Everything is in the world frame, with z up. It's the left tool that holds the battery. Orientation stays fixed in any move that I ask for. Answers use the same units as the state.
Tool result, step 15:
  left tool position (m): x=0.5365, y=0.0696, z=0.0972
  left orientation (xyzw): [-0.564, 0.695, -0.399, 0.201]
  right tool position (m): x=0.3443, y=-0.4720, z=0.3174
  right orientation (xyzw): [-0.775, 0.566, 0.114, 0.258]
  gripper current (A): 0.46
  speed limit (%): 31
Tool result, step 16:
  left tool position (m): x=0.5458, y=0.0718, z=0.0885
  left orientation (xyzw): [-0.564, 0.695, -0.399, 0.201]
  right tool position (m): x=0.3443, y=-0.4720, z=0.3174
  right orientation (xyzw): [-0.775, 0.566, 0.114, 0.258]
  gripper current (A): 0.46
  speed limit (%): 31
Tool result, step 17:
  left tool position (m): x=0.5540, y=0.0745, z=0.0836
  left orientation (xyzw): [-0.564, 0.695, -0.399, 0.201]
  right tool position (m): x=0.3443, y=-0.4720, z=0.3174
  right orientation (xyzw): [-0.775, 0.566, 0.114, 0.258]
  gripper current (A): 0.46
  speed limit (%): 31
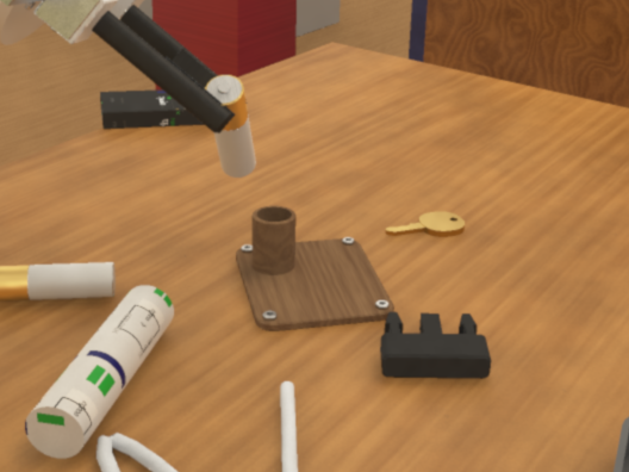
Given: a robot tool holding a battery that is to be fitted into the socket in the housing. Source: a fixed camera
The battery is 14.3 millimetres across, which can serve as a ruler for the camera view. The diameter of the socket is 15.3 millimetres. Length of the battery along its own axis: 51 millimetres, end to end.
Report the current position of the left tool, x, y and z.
x=0.5540, y=0.0745, z=0.0836

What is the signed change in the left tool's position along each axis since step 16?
x=0.0082, y=0.0027, z=-0.0049
